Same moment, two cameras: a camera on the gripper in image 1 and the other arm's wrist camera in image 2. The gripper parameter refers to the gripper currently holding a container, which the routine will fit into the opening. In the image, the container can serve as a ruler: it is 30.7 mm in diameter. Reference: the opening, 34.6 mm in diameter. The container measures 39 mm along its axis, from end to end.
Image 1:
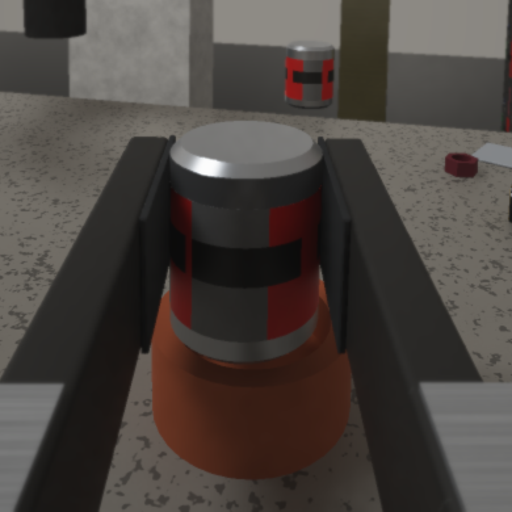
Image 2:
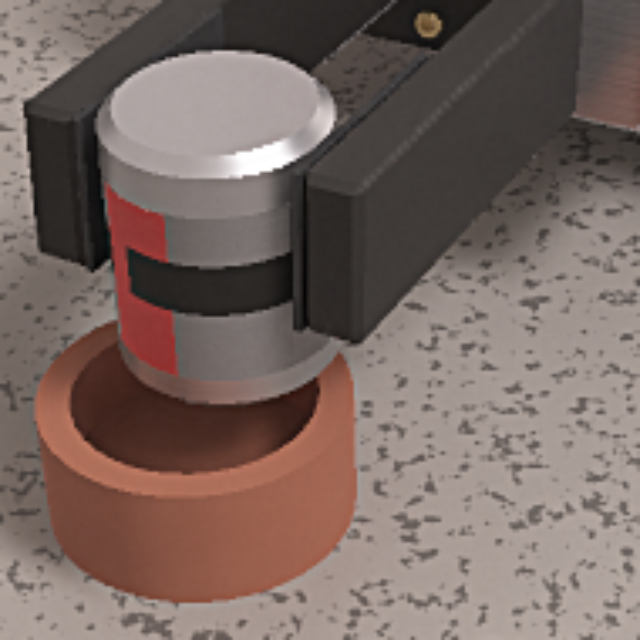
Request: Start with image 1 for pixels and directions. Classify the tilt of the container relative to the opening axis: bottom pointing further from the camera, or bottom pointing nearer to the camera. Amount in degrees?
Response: 0 degrees

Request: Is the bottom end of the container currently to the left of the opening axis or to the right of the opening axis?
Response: left

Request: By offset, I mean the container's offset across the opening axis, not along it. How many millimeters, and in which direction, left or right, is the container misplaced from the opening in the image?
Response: 1.8 mm, left

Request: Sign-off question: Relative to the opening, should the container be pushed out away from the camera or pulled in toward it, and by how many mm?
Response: Out away from the camera, 7.4 mm

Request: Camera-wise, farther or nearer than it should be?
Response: Nearer
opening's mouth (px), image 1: (252, 315)
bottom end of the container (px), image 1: (244, 320)
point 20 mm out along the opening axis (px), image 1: (254, 228)
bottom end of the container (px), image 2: (231, 347)
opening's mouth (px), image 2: (194, 394)
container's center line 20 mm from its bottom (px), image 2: (223, 225)
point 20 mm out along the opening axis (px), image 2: (184, 273)
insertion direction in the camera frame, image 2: [0.05, 0.78, 0.62]
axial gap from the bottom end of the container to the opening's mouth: 3.7 mm
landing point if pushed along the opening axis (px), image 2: (233, 368)
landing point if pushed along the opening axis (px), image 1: (243, 336)
